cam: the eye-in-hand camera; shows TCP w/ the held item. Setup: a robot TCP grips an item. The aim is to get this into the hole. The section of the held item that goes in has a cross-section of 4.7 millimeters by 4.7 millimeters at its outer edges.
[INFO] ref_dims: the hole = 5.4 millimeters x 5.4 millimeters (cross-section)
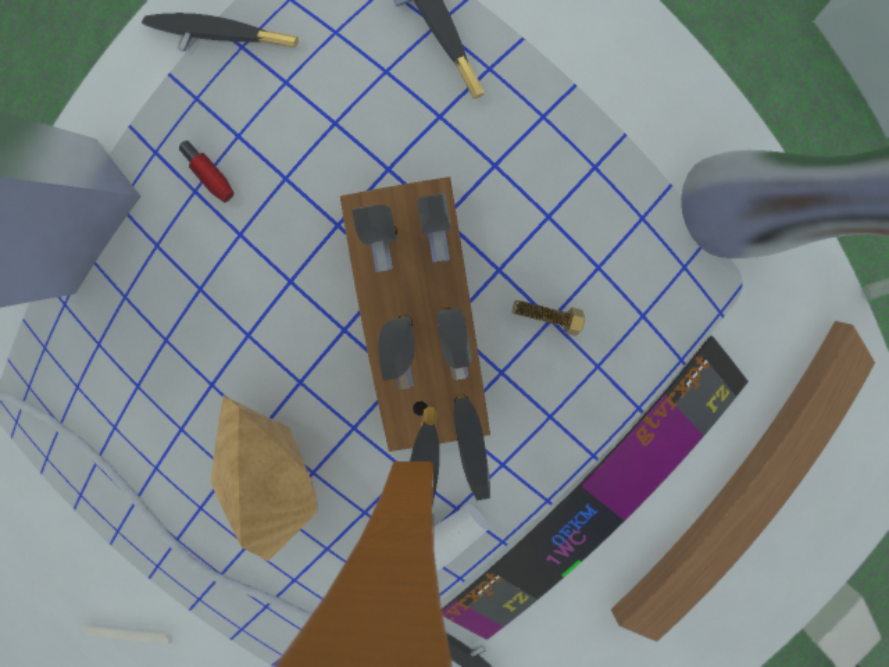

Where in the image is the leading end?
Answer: [430, 413]

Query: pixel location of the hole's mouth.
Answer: [420, 408]

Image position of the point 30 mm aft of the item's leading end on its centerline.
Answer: [425, 447]

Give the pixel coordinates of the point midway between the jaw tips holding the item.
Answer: [414, 497]

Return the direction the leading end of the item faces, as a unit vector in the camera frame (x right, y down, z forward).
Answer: [0.00, -0.18, 0.98]

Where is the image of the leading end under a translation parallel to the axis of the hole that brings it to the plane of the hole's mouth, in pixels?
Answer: [430, 406]

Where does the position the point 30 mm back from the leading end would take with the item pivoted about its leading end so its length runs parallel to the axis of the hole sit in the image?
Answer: [430, 446]

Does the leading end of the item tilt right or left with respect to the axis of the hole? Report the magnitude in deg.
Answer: Right, 3°

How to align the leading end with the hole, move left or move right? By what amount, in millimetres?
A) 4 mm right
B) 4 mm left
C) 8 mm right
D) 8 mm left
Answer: B

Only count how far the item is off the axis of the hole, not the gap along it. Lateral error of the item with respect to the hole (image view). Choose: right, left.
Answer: Right
